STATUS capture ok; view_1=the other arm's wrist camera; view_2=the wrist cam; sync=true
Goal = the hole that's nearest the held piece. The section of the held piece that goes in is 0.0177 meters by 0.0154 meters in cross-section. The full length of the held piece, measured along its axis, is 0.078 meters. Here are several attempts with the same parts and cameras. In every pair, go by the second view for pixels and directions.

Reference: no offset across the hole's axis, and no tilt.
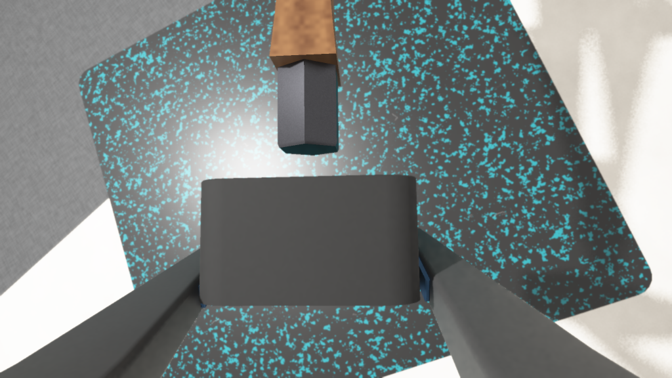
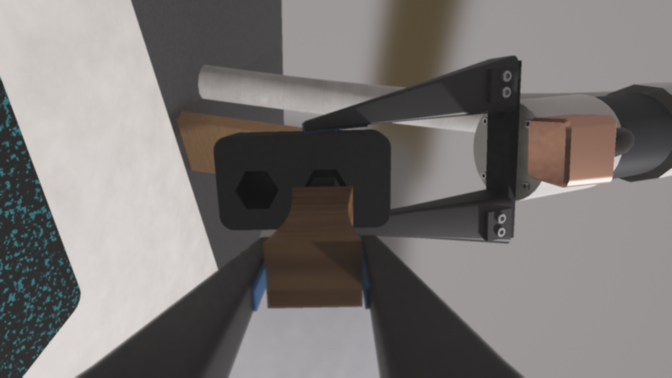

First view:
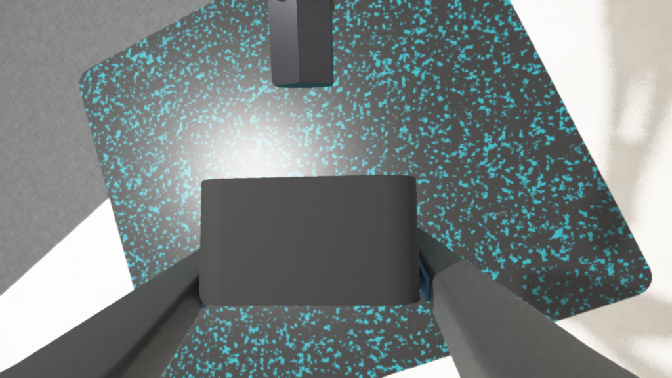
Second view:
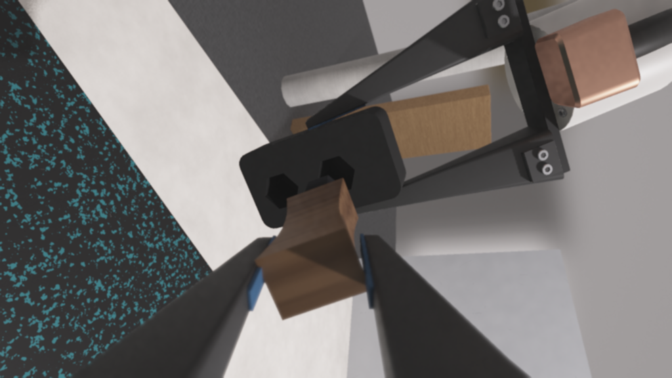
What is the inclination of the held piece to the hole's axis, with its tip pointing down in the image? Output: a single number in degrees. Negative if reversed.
6
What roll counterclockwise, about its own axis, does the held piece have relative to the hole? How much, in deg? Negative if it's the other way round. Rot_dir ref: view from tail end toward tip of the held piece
1
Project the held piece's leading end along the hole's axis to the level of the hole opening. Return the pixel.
(340, 176)
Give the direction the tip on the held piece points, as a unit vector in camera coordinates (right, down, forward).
[0.00, -0.23, 0.97]

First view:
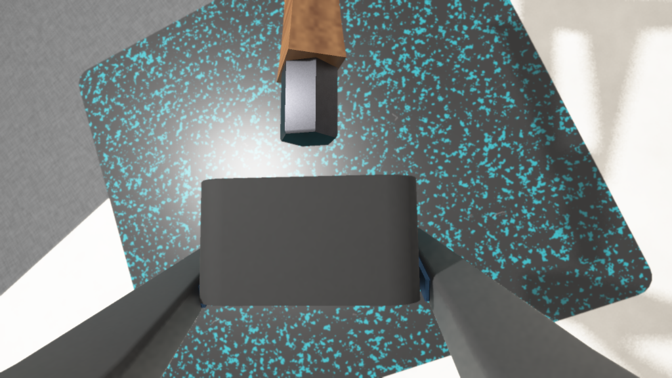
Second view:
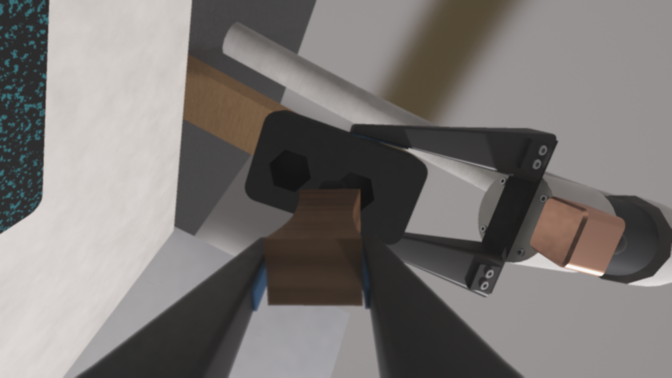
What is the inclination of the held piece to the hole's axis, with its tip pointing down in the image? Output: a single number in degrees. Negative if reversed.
2
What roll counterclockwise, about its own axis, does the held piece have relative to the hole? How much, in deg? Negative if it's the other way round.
21
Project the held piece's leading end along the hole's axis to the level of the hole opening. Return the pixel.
(334, 189)
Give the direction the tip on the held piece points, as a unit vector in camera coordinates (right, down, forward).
[0.05, -0.20, 0.98]
